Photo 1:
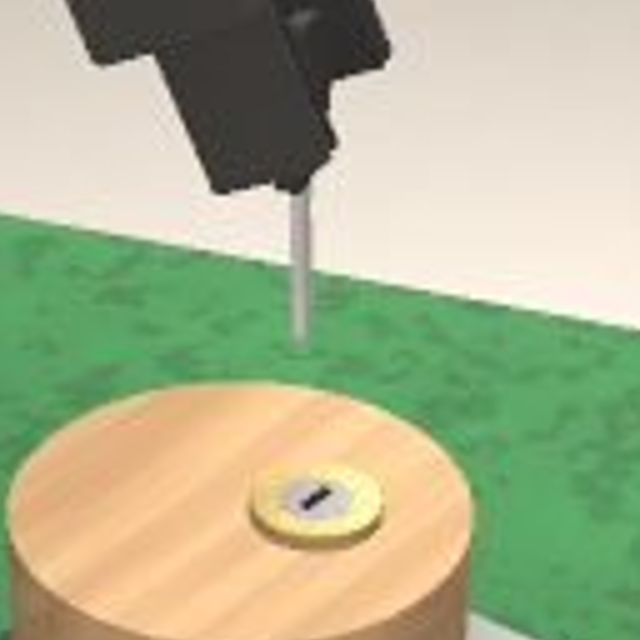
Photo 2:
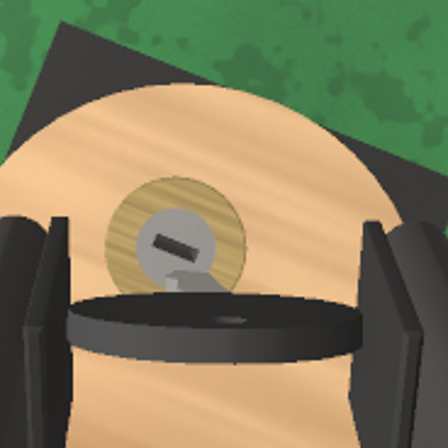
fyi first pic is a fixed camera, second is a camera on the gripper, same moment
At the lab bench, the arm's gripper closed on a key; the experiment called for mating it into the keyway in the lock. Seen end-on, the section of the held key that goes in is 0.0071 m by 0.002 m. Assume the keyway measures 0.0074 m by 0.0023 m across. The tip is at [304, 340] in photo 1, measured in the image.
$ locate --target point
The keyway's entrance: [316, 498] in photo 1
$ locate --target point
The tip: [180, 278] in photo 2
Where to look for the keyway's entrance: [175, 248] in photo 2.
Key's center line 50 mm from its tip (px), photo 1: [299, 73]
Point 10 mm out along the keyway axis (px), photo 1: [317, 449]
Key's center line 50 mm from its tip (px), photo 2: [220, 331]
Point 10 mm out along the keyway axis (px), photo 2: [175, 251]
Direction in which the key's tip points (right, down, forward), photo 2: [-0.07, -0.02, 1.00]
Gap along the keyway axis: 31 mm
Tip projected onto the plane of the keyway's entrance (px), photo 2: [179, 263]
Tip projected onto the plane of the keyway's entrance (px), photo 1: [301, 497]
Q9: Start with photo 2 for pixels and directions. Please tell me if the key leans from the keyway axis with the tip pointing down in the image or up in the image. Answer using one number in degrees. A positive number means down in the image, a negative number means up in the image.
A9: -1
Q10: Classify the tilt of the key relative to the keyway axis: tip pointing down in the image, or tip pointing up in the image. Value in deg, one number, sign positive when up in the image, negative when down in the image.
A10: 1
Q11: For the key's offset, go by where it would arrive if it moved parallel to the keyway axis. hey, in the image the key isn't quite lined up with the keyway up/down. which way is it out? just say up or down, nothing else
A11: down
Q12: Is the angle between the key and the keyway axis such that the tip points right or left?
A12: Left
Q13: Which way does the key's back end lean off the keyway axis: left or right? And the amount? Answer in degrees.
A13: Right, 4°
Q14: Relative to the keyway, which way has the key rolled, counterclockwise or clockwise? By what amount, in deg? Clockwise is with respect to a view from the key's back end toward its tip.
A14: Counterclockwise, 21°
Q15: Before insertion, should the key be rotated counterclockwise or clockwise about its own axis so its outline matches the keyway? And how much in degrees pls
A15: Clockwise, 21°
